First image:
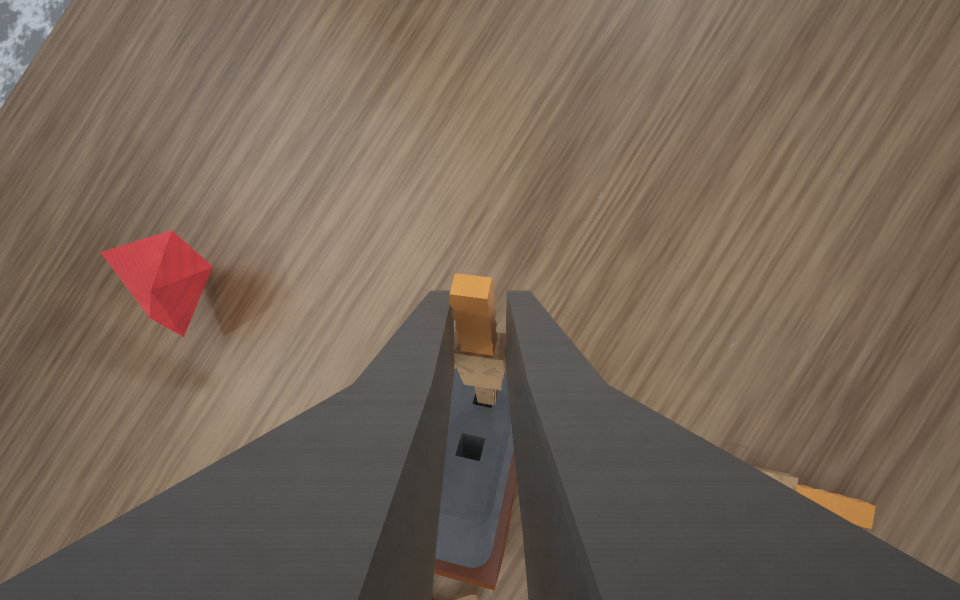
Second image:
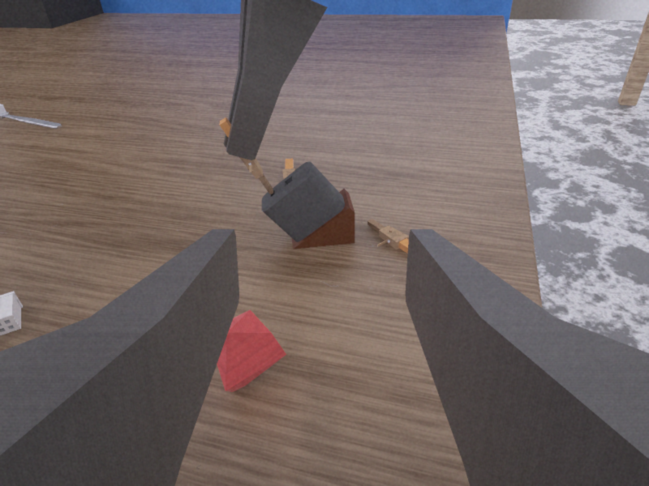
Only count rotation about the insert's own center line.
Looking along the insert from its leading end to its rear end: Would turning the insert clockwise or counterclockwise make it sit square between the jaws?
clockwise

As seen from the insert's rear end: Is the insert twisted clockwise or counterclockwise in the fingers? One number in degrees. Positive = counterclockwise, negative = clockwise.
-11

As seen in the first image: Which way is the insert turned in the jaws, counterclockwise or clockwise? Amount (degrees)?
11° clockwise
